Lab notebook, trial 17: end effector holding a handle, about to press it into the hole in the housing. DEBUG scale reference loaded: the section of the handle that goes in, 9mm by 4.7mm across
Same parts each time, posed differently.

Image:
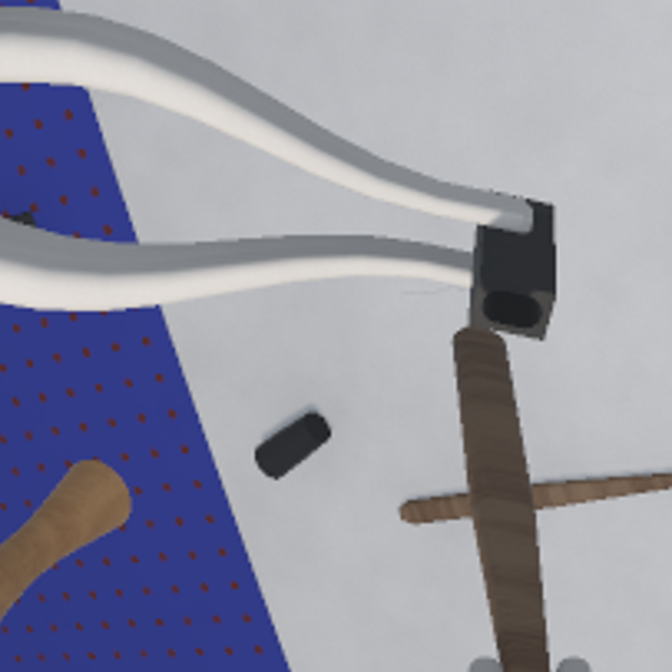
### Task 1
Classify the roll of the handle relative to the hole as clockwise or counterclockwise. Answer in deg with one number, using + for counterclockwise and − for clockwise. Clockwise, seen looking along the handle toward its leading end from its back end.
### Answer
-1
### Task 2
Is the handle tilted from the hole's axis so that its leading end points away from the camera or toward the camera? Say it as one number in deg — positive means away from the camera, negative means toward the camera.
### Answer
2
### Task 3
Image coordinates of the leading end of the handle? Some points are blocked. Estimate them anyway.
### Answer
[477, 333]
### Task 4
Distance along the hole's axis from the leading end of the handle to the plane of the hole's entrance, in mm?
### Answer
12.6 mm

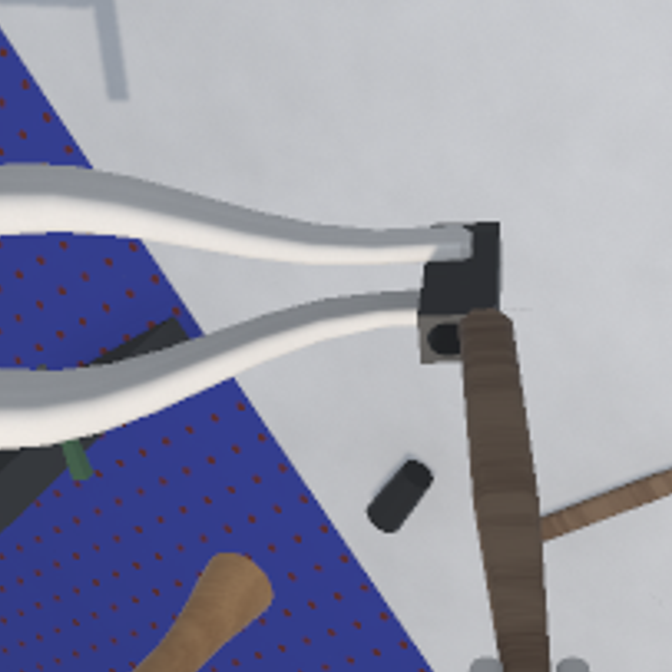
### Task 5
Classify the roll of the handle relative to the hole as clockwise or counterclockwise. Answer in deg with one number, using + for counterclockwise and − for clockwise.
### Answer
-2
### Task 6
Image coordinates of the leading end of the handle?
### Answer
[484, 316]
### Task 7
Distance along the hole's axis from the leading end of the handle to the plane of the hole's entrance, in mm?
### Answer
12.1 mm

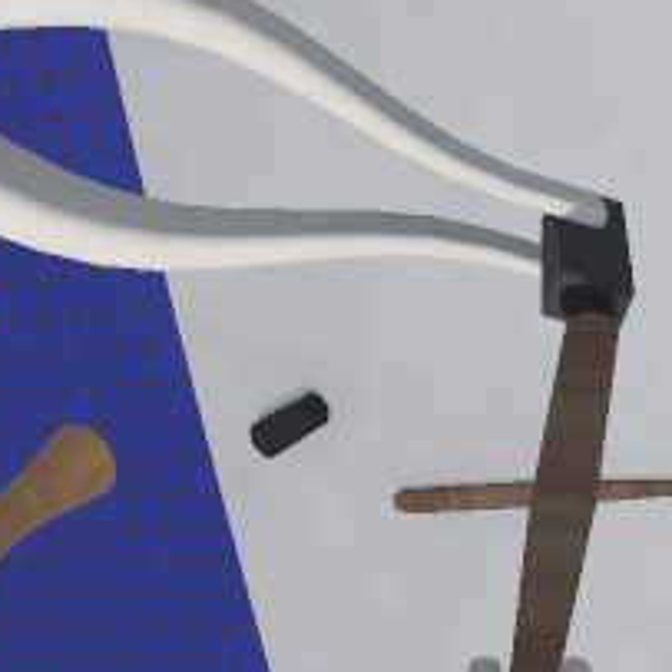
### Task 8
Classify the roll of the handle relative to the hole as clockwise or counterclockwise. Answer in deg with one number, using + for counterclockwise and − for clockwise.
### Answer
19
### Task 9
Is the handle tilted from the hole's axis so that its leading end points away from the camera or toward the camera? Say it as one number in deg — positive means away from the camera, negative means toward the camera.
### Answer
1
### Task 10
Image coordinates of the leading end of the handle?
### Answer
[593, 321]
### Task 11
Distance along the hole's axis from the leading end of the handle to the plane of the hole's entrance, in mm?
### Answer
10.0 mm
